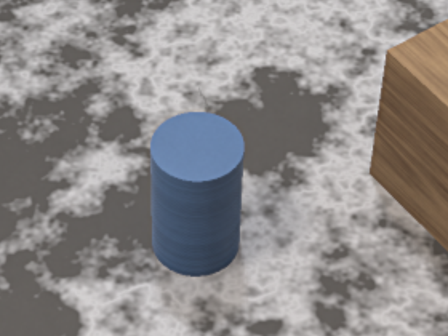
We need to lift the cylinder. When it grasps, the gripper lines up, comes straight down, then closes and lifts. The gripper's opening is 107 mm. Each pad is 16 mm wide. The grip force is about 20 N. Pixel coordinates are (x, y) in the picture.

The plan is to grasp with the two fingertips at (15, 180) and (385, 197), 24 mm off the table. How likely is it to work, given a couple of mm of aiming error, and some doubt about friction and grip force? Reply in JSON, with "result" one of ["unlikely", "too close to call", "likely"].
{"result": "likely"}
